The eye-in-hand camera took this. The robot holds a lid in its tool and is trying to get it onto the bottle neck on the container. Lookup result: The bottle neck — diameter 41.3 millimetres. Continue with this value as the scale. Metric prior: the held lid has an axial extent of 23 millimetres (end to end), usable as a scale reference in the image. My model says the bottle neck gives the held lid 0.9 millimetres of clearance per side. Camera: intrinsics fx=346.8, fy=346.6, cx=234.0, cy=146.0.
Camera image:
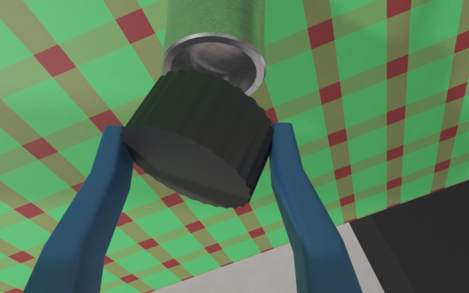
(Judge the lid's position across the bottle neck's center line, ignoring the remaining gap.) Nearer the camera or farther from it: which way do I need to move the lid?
Farther from it.
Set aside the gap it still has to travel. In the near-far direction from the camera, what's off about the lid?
It's too near the camera.
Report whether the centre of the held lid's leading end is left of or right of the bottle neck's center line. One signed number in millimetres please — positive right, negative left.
0
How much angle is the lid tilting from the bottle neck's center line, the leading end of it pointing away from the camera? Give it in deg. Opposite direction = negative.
0
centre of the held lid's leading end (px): [213, 119]
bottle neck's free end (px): [213, 74]
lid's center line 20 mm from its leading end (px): [188, 164]
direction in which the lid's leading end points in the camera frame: [0.39, -0.79, 0.48]
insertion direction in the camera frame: [0.00, -0.87, 0.48]
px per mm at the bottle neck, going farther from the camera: 1.7
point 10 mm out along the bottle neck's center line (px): [213, 94]
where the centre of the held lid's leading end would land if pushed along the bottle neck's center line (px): [215, 71]
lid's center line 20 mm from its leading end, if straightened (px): [211, 169]
